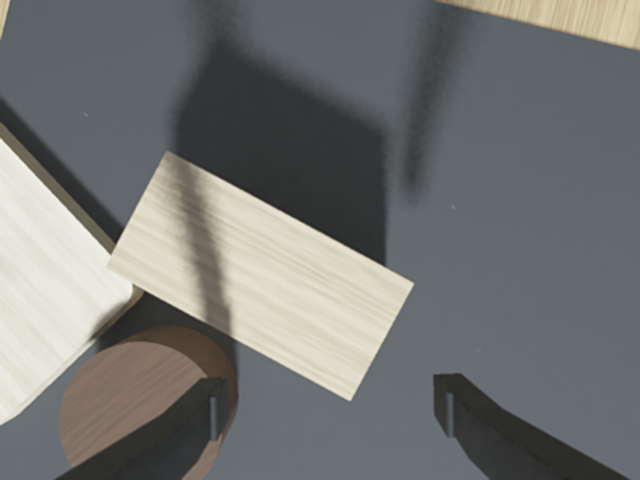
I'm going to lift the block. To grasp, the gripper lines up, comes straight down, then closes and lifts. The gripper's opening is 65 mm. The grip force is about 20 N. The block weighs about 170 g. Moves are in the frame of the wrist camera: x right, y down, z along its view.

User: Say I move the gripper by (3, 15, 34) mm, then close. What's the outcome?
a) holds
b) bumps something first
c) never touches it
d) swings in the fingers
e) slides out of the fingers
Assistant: c

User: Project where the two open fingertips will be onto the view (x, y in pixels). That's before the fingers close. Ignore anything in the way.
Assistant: (254, 401) and (416, 399)

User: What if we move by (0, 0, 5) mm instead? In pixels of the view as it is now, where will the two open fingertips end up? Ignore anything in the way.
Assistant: (232, 392) and (429, 388)

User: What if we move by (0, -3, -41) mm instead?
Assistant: (188, 457) and (484, 453)

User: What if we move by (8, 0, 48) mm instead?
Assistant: (271, 355) and (420, 353)

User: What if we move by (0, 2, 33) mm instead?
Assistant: (247, 371) and (410, 369)

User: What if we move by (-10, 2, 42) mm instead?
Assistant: (228, 363) and (382, 361)

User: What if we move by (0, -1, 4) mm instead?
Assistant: (232, 389) and (429, 385)
